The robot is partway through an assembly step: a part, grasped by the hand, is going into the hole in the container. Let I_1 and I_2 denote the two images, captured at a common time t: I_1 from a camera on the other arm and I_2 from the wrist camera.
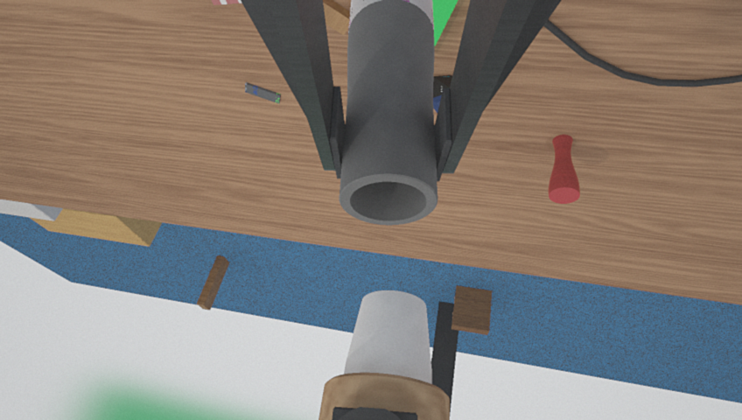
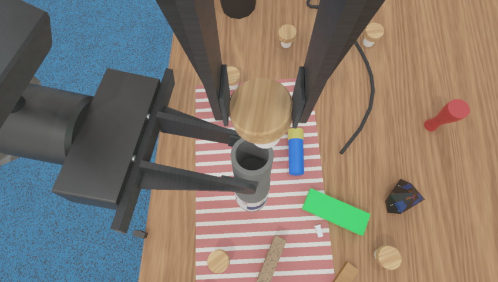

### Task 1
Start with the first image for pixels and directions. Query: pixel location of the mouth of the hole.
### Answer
(388, 202)
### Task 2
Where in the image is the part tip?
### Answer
(393, 304)
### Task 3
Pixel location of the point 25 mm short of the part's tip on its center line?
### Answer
(386, 393)
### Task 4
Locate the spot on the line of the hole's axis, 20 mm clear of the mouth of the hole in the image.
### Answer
(387, 261)
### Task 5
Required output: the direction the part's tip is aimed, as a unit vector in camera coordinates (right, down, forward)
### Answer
[0.11, -0.80, 0.59]
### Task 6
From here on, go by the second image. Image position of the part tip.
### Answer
(265, 134)
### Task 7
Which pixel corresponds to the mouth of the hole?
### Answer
(252, 154)
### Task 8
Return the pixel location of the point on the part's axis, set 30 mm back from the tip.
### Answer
(261, 112)
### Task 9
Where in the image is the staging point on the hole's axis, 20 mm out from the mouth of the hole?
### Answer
(252, 142)
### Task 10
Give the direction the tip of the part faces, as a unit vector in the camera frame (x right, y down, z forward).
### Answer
[0.13, 0.37, 0.92]
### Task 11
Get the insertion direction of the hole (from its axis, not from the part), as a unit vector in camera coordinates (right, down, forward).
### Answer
[0.01, 0.42, 0.91]
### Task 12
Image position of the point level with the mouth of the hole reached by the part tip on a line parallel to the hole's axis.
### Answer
(263, 153)
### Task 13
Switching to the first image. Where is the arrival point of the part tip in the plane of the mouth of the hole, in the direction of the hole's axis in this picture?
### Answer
(394, 215)
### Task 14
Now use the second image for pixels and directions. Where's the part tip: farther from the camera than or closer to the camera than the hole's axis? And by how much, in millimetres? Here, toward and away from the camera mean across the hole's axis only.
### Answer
farther, 1.7 mm
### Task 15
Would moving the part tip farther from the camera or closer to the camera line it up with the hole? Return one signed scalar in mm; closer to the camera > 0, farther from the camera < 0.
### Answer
1.7
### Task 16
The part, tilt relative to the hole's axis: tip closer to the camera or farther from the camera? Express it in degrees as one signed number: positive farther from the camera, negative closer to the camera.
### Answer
4
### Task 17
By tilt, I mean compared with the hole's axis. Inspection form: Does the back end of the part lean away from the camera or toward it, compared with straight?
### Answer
The back end leans 4° toward the camera.
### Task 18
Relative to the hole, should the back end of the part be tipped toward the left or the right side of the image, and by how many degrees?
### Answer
Toward the right side, 7 degrees
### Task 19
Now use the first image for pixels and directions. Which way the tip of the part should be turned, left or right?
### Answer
It should be turned to the left.
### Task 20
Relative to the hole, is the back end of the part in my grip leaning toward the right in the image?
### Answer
No
